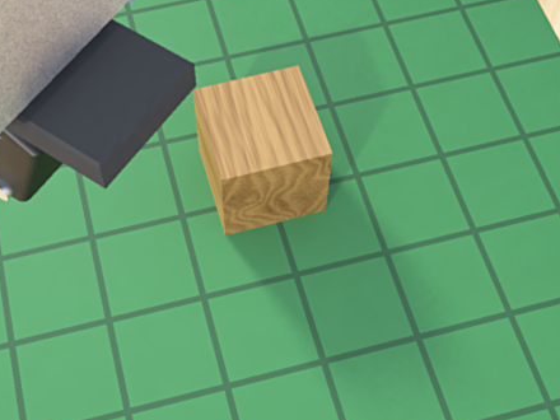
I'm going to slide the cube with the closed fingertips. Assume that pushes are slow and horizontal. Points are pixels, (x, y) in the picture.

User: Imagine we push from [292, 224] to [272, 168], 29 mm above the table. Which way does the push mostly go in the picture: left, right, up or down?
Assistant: up

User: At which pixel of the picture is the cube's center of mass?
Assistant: [261, 151]

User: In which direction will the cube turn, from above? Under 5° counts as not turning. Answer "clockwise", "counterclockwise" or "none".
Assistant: none
